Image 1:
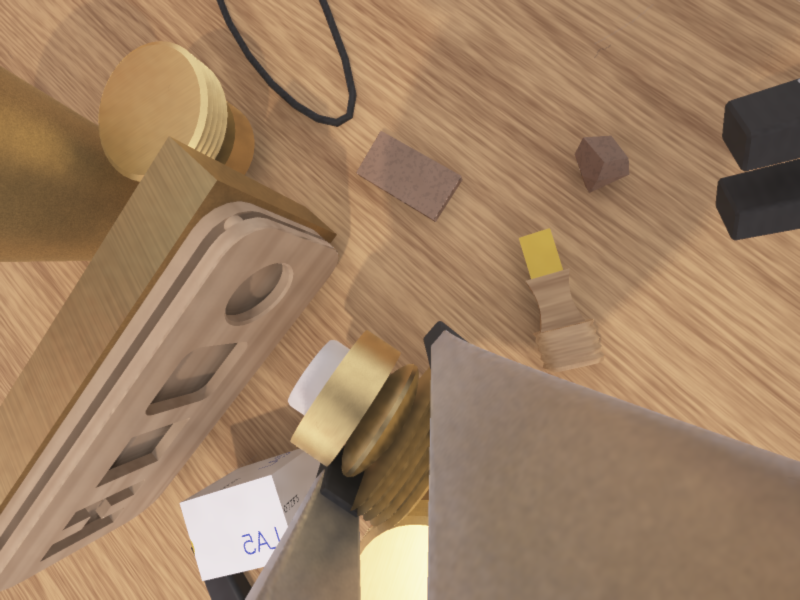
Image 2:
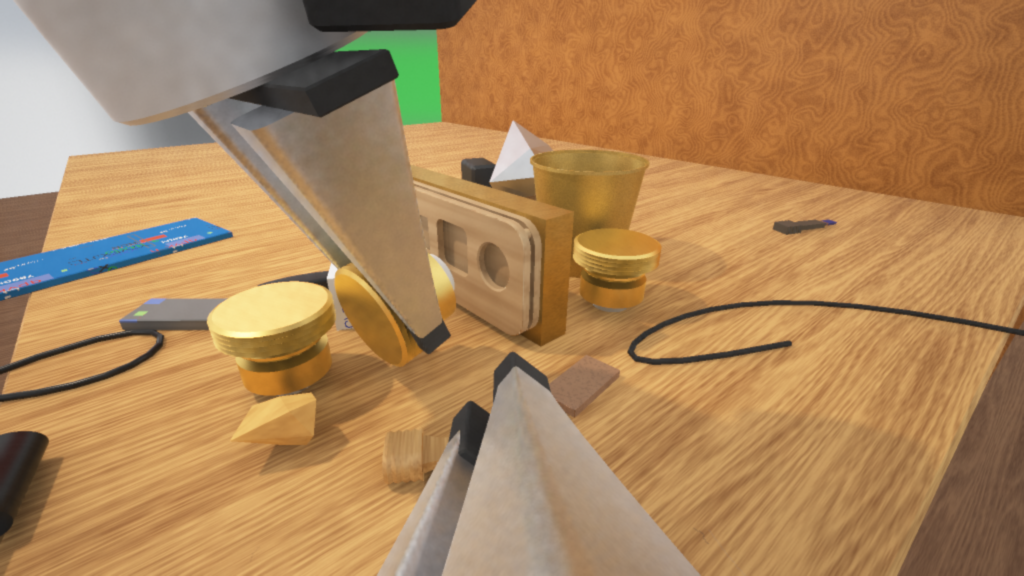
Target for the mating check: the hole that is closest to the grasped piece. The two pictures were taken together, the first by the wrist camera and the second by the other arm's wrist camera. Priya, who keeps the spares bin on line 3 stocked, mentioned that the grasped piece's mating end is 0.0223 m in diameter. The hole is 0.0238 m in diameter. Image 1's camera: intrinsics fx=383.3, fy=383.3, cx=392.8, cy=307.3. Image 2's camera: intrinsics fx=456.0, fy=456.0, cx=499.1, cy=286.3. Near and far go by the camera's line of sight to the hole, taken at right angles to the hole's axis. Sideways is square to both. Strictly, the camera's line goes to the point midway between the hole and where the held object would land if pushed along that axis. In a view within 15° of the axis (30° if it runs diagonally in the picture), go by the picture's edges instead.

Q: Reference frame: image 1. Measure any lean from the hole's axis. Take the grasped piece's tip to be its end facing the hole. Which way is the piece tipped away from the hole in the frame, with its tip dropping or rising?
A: dropping
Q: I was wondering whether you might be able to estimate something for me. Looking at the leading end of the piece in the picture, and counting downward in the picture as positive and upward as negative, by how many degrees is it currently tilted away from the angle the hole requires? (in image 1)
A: +10°
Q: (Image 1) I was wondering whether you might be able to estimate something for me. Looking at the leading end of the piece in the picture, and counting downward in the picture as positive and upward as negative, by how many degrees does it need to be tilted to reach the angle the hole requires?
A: -10°
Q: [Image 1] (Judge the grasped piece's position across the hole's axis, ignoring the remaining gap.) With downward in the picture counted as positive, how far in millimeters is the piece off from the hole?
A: +5.3 mm
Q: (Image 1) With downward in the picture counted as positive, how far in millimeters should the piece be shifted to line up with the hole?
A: -5.3 mm
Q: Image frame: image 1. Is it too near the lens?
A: Yes
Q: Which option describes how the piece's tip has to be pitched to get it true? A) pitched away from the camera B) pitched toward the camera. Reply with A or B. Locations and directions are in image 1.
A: A
